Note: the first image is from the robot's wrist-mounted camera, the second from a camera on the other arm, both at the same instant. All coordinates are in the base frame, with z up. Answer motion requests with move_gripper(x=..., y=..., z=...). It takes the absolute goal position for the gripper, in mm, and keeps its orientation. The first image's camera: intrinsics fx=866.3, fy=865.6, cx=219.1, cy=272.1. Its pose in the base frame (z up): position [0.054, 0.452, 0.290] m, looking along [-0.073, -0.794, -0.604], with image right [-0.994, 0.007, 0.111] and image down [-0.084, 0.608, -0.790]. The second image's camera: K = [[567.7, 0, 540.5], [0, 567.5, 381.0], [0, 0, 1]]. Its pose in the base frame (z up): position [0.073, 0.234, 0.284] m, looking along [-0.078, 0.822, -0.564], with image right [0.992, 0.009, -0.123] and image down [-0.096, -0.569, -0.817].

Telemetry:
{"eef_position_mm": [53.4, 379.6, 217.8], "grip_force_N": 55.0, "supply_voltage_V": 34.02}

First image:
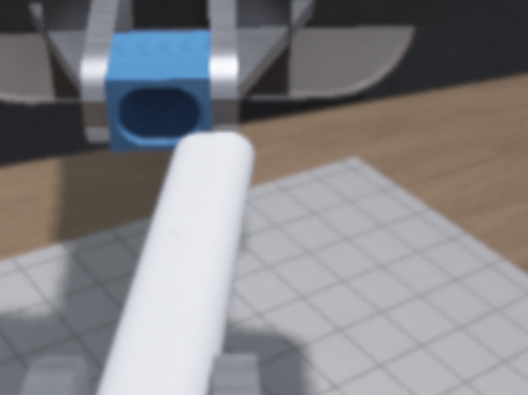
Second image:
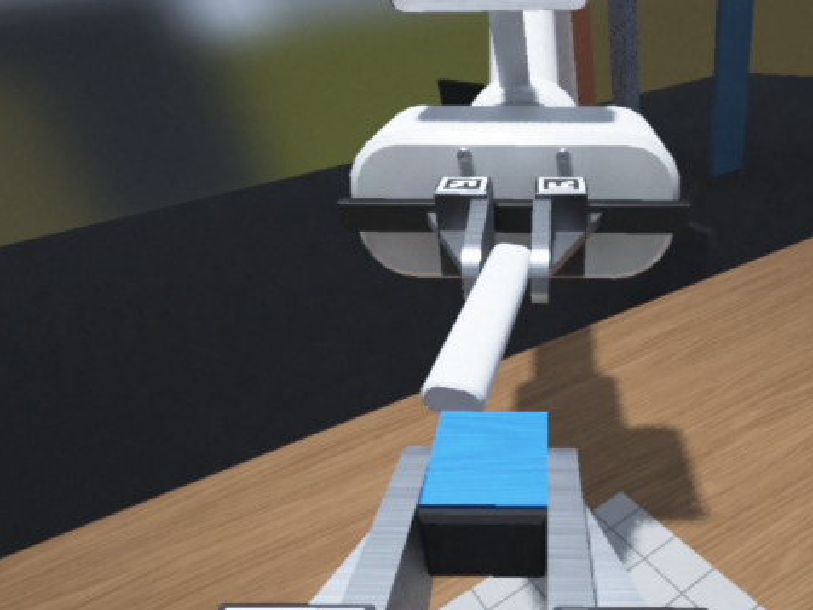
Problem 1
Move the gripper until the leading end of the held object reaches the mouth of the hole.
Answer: move_gripper(x=63.3, y=366.6, z=217.3)
